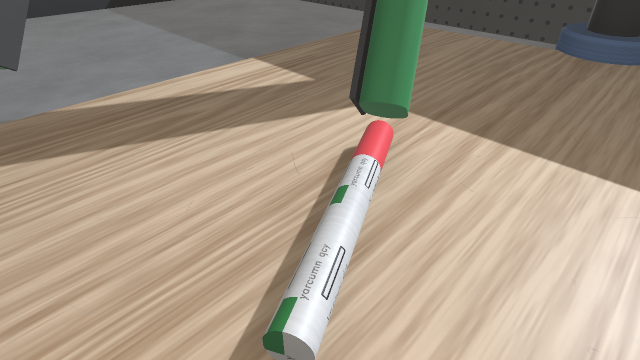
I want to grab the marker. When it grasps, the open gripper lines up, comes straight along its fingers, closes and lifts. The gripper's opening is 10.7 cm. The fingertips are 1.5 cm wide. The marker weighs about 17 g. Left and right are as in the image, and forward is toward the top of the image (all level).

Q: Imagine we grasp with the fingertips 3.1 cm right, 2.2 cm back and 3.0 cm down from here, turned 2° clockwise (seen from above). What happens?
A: The fingers miss it, and close on air.
